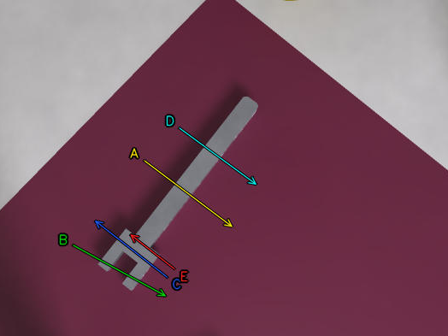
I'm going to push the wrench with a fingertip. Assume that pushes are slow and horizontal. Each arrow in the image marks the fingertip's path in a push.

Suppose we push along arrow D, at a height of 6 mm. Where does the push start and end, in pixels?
From (179, 127) to (255, 183)

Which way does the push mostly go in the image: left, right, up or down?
right

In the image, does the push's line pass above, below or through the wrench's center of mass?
Above it

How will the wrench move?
It slides, and turns clockwise by about 35° (seen from above).
